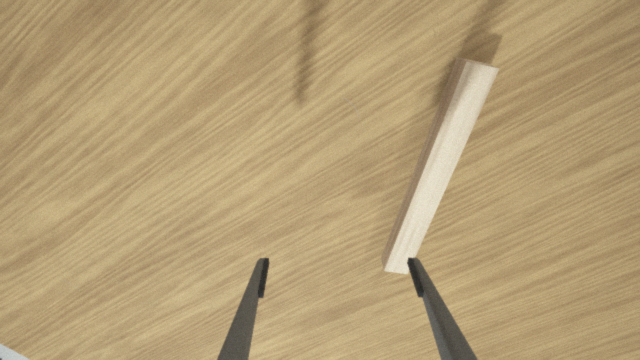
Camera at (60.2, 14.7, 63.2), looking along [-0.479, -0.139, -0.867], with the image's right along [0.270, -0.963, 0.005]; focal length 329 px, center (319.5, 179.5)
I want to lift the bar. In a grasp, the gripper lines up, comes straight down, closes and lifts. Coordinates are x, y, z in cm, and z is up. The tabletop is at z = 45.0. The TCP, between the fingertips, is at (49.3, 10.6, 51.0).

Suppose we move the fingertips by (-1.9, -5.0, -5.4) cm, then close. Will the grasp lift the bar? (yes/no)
yes

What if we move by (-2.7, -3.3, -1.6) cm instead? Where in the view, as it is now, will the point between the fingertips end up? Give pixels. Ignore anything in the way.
(376, 284)

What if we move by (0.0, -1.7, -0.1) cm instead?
(370, 264)
